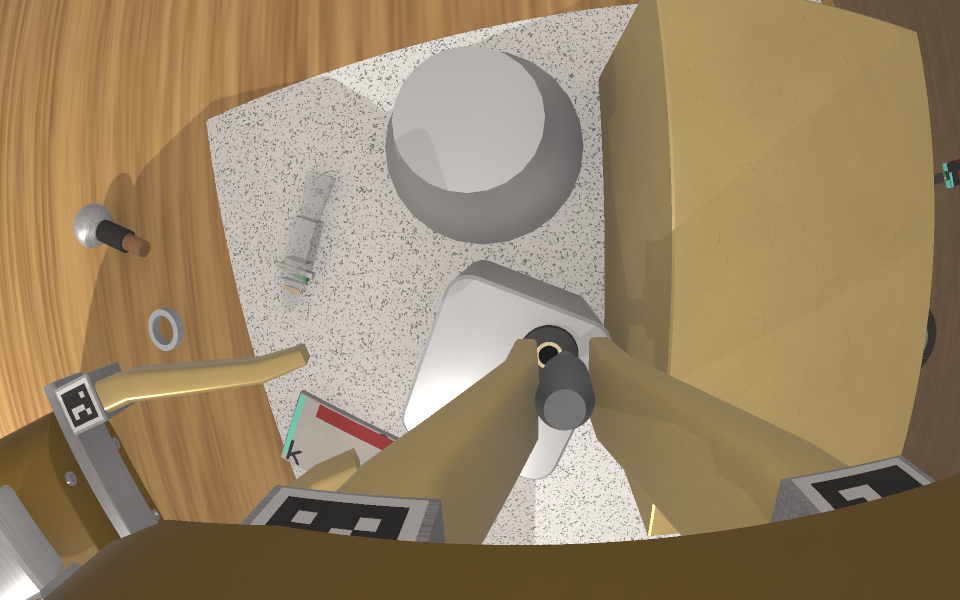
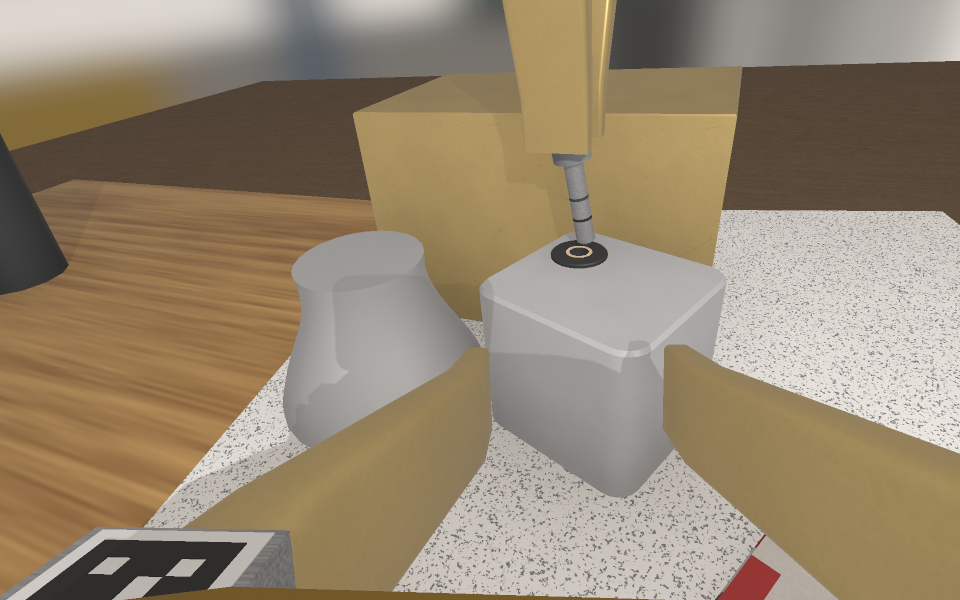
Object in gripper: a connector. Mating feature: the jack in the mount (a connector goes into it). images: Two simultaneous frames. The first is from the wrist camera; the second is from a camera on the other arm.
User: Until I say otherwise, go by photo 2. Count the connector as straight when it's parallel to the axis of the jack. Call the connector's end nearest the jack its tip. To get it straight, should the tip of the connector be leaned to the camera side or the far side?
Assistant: Lean it 3° to the camera side.
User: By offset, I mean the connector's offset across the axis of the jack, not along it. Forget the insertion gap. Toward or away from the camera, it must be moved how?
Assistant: Toward the camera
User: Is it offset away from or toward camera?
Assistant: Away
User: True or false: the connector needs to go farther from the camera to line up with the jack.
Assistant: False
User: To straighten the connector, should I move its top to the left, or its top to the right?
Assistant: Top to the right
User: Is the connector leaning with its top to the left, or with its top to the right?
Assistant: Top to the left
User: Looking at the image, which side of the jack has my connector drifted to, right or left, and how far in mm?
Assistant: Right, 2.4 mm
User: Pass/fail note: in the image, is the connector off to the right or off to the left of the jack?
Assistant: Off to the right
